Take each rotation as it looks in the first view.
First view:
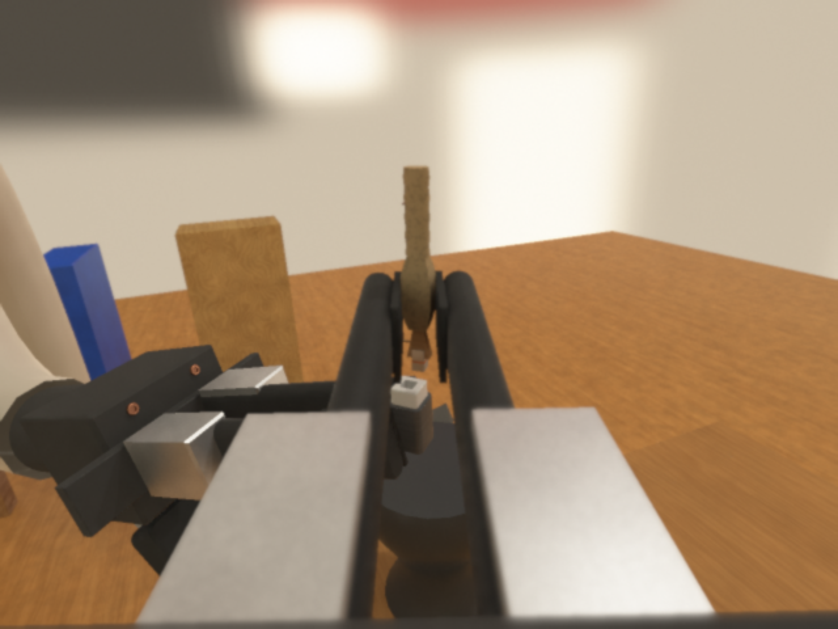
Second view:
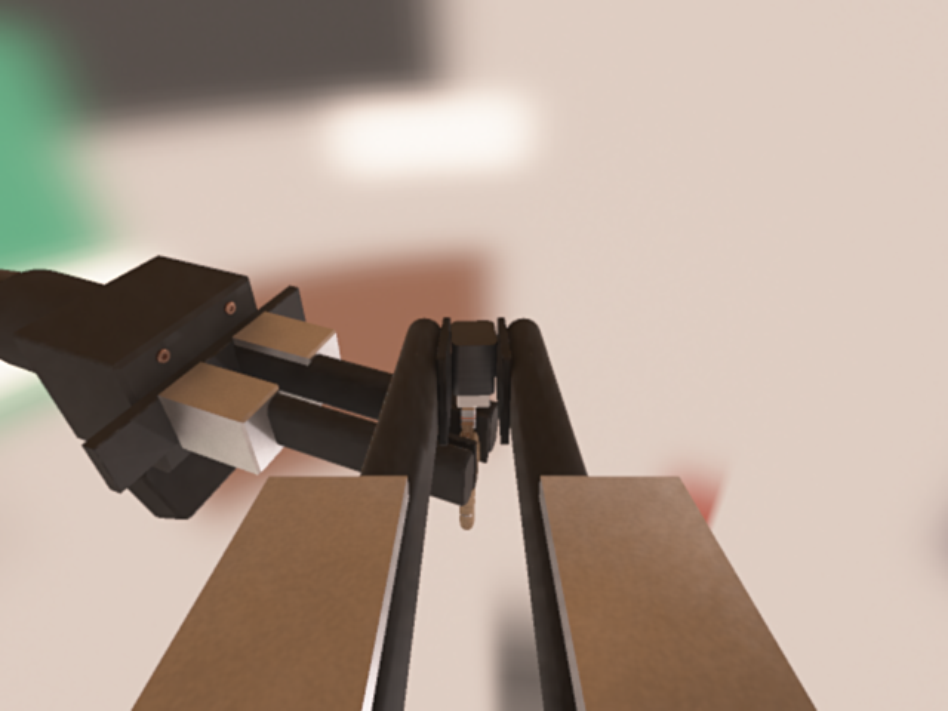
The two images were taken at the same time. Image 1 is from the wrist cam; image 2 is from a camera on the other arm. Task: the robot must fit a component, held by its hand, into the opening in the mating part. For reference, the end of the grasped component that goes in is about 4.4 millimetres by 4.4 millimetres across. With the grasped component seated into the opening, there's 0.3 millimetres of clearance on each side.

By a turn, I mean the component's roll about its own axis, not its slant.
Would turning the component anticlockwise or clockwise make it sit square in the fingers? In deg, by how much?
Anticlockwise, 18°

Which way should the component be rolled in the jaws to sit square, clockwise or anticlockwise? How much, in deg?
Anticlockwise, 18°
